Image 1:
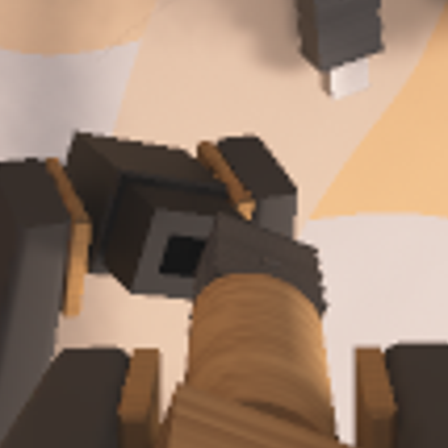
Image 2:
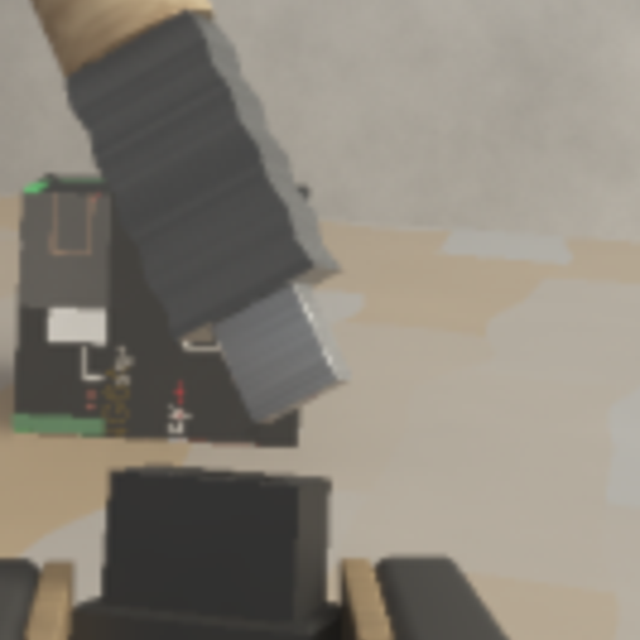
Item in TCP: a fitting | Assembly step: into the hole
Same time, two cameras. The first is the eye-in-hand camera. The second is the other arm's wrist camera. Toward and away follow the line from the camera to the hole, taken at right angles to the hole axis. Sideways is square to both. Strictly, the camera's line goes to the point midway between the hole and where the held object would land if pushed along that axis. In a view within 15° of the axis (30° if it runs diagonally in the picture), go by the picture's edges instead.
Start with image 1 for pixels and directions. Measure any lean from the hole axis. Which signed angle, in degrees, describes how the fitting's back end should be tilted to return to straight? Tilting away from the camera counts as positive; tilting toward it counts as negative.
+26°

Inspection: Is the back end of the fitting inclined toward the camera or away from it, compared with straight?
The back end is inclined 26° toward the camera.

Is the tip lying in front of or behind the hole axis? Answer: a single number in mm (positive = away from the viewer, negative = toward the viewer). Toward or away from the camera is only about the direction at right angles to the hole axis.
2.1

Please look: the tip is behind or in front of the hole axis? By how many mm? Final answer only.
2.1 mm behind
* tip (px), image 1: (256, 243)
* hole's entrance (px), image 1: (192, 257)
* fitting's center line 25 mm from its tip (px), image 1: (257, 312)
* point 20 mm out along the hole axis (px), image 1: (273, 330)
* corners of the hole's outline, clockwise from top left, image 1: (169, 234), (226, 242), (214, 279), (158, 273)
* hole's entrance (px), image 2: (223, 474)
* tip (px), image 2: (304, 401)
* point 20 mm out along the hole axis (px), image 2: (239, 187)
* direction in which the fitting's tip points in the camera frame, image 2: [0.41, 0.85, -0.32]
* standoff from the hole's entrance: 5.2 mm
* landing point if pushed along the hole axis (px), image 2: (300, 476)
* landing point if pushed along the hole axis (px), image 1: (236, 226)

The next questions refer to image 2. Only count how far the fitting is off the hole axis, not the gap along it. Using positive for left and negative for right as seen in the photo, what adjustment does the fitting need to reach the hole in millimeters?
+5.5 mm

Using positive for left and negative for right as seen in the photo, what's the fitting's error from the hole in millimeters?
-5.5 mm
